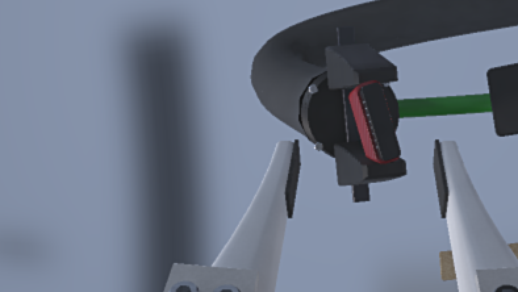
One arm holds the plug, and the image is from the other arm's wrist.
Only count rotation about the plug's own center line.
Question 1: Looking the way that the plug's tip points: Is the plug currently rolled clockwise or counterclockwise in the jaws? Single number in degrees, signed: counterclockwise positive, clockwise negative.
-11
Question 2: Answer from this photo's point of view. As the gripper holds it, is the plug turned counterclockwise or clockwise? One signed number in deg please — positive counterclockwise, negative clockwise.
11
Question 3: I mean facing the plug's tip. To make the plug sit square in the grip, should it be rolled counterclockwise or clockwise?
clockwise
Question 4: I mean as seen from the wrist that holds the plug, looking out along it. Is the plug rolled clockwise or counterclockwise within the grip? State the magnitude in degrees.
clockwise, 11°
